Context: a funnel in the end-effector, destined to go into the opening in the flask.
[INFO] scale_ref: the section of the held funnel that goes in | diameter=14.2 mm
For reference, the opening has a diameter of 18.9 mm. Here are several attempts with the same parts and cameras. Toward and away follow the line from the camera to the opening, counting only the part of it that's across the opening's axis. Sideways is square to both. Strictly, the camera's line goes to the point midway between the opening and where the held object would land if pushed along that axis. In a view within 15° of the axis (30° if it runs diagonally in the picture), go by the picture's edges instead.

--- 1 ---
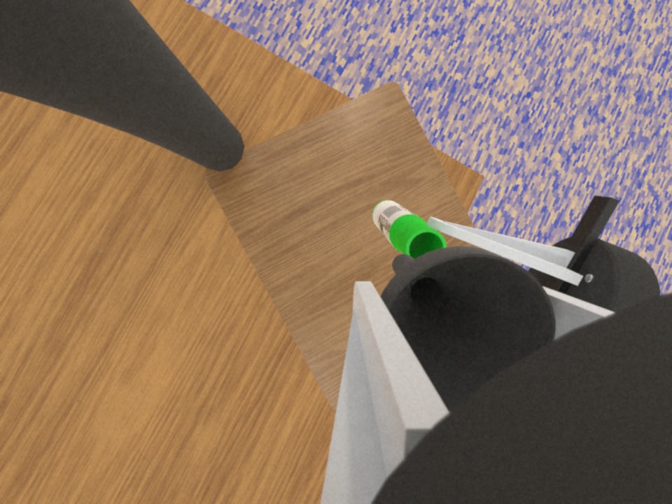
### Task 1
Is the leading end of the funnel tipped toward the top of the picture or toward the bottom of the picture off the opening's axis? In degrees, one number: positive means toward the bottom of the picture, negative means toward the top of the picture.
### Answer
2
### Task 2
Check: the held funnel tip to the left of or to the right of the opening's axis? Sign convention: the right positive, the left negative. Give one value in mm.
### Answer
-15.4
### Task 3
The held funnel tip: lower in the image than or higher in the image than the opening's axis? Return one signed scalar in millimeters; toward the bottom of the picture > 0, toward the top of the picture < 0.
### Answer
4.8

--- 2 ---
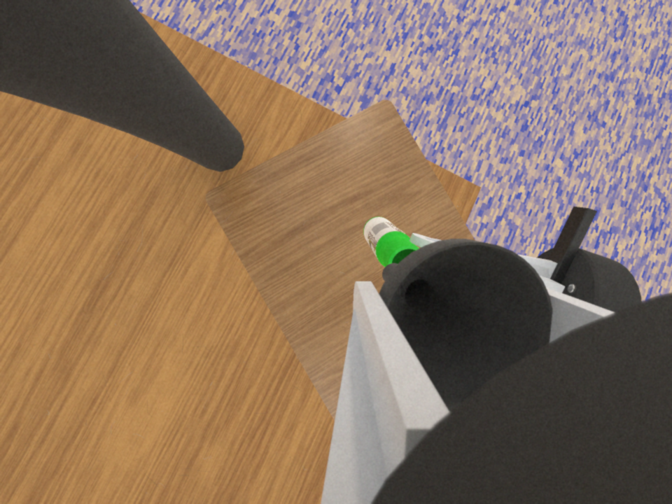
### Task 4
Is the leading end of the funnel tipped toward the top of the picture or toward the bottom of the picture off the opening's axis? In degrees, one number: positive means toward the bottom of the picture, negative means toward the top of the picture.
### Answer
5
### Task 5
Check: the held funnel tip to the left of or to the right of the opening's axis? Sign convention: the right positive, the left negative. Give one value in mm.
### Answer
-11.4
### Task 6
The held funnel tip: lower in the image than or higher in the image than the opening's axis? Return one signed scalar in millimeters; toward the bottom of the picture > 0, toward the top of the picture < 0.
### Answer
0.3

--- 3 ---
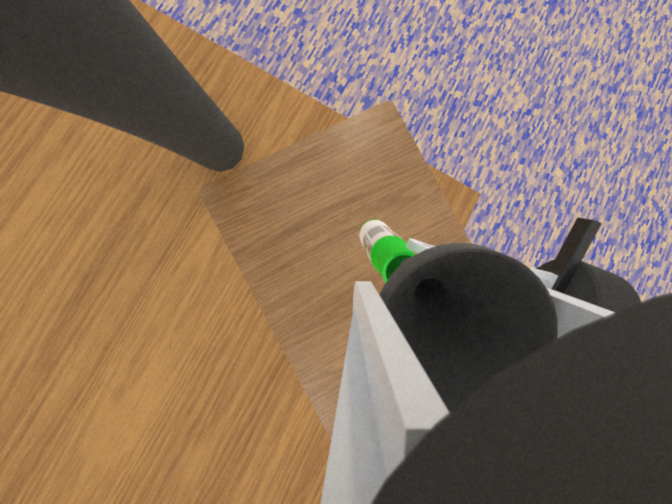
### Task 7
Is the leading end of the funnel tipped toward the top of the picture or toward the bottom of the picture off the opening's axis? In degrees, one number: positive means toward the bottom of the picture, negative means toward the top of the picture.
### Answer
2
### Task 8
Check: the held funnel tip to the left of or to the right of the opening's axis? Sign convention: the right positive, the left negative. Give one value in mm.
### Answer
1.9
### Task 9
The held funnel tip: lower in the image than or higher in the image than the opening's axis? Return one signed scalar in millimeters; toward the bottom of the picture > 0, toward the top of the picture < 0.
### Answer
-3.7

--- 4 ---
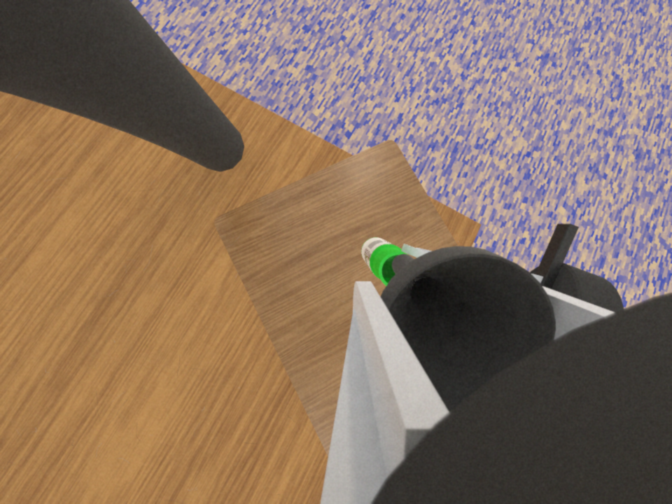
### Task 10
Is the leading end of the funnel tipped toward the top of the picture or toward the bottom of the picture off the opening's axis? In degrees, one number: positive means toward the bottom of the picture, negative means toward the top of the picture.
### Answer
-7
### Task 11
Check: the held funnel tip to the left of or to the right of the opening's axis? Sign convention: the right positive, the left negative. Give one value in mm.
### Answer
-1.9
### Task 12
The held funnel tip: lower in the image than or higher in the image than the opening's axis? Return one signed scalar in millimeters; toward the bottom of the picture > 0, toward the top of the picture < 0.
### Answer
-7.1

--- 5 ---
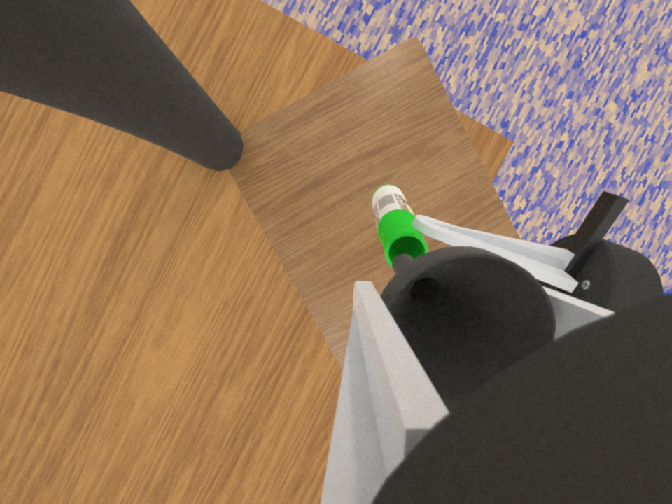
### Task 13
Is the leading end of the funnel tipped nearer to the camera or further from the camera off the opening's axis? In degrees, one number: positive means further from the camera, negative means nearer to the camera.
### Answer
7
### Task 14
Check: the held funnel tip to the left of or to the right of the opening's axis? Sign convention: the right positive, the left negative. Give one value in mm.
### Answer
-3.6
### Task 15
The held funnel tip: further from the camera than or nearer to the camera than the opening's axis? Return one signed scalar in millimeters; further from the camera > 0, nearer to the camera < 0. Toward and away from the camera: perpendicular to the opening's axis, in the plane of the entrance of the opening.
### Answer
2.9

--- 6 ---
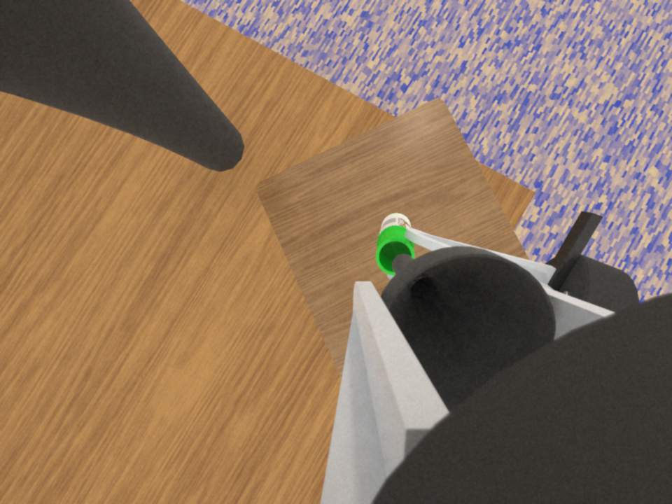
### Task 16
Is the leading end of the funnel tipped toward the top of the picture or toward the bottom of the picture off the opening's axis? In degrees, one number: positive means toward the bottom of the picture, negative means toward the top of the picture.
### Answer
0
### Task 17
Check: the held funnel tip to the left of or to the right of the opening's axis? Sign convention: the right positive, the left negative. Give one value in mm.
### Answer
4.1
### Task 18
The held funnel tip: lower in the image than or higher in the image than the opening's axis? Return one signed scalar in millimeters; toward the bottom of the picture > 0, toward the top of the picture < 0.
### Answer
-2.0

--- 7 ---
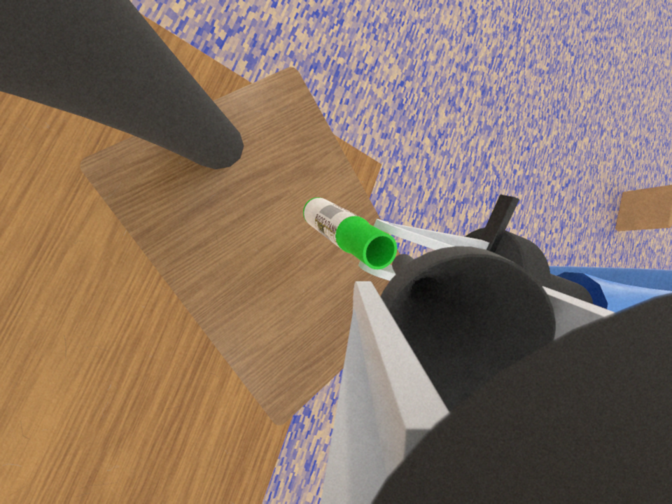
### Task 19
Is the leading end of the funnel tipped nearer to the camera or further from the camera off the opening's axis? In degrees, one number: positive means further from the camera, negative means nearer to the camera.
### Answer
20
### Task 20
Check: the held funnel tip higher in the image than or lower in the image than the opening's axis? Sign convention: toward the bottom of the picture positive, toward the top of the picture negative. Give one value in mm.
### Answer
-0.5
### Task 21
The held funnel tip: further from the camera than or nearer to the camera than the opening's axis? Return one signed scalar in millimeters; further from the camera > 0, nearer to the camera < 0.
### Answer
-2.3

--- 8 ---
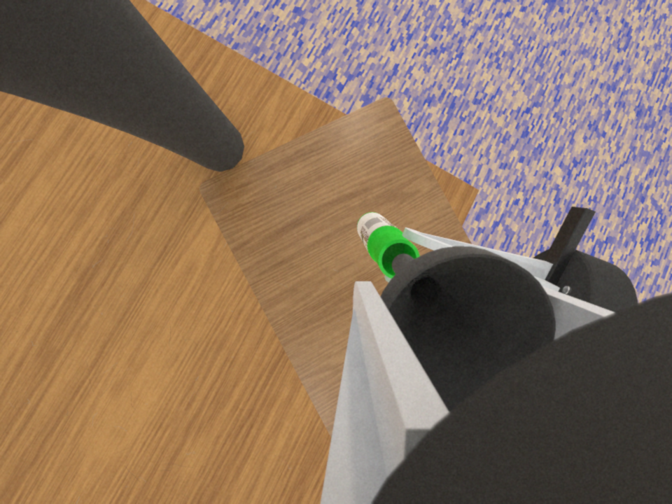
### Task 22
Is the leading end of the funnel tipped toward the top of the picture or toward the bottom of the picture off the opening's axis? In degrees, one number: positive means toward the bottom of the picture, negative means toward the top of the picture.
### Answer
0
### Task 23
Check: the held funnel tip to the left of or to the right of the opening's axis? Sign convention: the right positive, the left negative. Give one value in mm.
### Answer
0.0
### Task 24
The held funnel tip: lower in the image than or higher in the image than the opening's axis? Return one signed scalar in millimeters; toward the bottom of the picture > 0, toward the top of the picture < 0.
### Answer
0.0
